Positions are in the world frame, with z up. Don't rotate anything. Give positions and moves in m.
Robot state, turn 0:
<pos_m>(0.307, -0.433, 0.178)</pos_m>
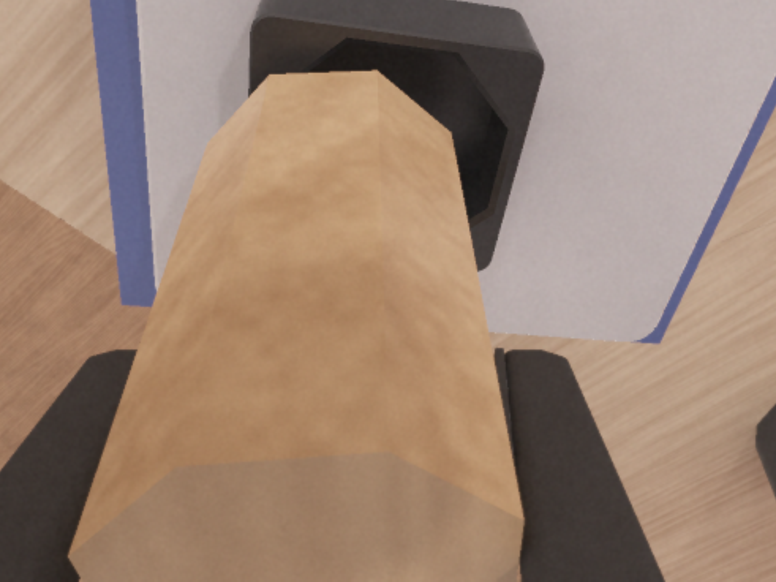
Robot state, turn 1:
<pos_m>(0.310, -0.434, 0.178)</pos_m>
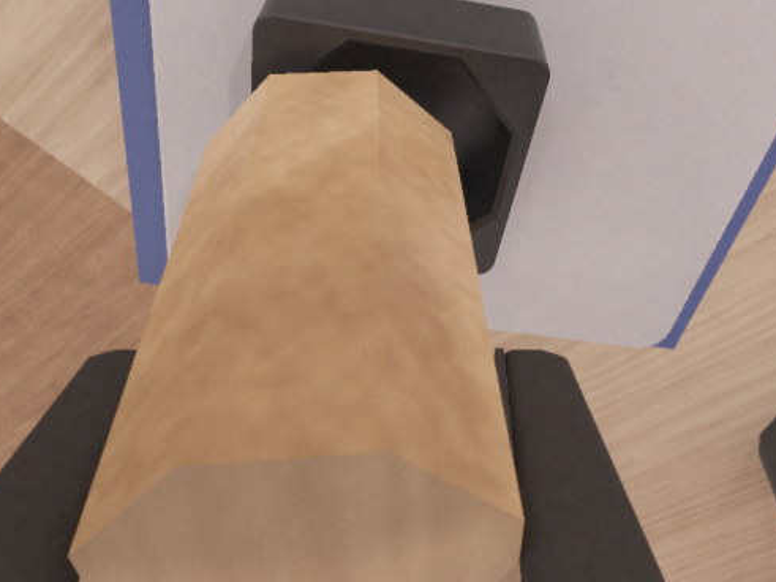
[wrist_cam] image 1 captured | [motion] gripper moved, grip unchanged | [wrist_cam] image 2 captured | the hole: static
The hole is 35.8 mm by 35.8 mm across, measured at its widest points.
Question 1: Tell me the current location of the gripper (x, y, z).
(0.310, -0.434, 0.178)
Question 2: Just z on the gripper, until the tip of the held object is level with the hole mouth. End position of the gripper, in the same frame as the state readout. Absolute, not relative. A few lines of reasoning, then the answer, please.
Now at (0.310, -0.434, 0.178)
Move by (0.000, 0.000, -0.004)
x: 0.310 + 0.000 = 0.310
y: -0.434 + 0.000 = -0.434
z: 0.178 - 0.004 = 0.174
Final answer: (0.310, -0.434, 0.174)
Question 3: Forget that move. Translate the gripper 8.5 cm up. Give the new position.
(0.310, -0.434, 0.263)
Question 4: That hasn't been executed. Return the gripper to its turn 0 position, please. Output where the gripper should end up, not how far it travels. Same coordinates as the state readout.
(0.307, -0.433, 0.178)
